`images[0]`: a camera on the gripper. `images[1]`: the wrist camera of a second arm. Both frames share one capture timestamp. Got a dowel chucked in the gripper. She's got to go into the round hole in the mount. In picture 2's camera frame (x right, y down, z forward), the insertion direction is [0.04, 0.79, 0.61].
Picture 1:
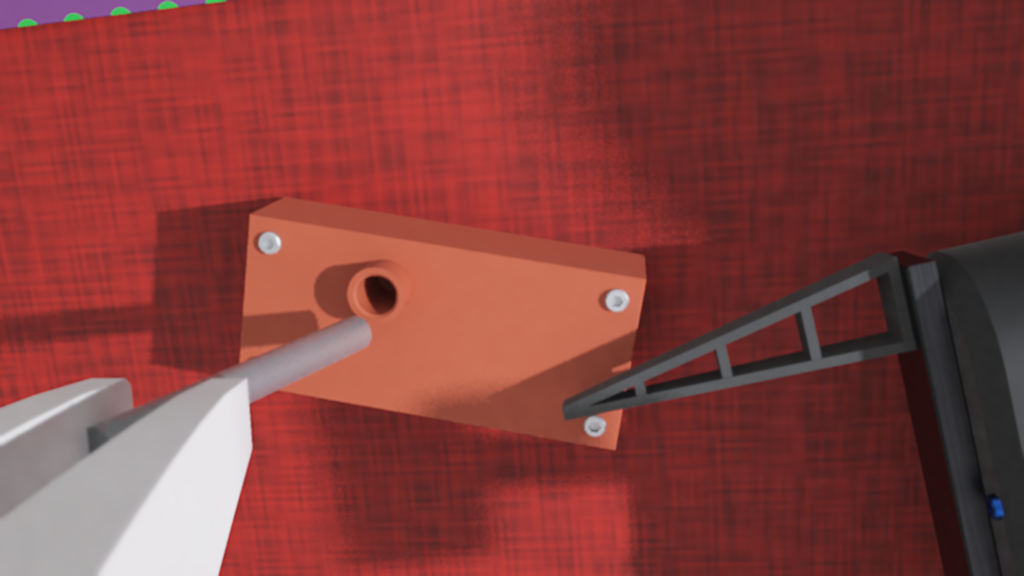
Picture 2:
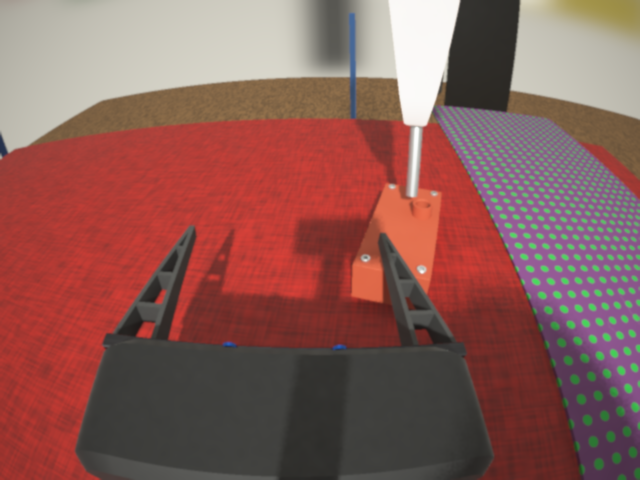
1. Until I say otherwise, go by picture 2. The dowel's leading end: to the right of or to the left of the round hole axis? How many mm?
7.9 mm left
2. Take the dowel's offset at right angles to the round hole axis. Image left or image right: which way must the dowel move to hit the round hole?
Image right
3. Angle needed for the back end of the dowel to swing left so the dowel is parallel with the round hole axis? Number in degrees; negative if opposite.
-2
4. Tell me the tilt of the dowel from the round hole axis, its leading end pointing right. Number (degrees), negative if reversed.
+2
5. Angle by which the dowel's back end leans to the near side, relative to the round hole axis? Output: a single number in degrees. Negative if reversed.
-21
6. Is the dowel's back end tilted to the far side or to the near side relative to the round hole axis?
far side
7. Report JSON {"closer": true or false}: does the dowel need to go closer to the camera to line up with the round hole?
{"closer": true}
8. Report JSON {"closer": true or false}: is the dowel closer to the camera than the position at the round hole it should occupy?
{"closer": false}
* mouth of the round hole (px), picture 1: (375, 295)
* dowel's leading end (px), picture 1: (357, 332)
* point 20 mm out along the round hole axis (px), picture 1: (351, 321)
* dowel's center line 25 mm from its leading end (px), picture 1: (281, 366)
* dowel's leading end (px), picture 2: (411, 195)
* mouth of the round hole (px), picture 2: (423, 203)
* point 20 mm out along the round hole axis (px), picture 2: (427, 175)
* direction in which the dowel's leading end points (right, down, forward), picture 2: [-0.03, 0.95, 0.30]
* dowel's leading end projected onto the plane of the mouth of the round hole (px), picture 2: (410, 199)
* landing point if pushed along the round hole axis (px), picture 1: (360, 328)
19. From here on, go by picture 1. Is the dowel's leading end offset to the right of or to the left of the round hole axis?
left
